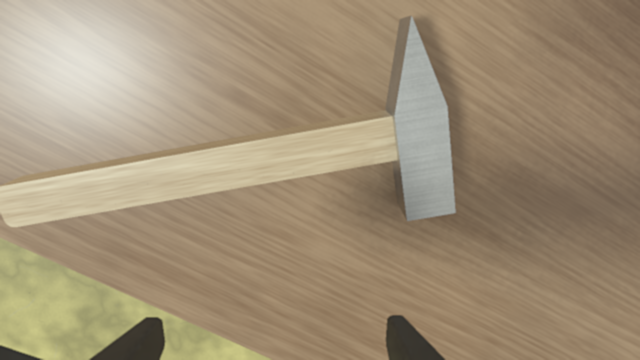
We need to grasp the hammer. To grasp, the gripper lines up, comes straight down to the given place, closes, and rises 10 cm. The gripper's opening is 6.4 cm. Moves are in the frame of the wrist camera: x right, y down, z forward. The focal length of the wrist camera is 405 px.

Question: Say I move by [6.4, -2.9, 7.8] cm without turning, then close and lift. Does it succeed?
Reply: Yes

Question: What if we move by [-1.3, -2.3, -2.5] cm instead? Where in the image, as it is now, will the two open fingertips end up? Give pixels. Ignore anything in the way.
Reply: [63, 270] and [347, 269]

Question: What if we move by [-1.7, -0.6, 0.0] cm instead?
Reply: [104, 311] and [327, 310]

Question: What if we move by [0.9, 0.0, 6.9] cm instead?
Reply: [242, 275] and [382, 274]

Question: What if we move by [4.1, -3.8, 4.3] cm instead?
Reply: [311, 194] and [473, 194]

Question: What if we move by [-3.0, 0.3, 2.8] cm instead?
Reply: [110, 310] and [291, 309]

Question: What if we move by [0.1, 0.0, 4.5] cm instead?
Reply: [209, 288] and [369, 288]
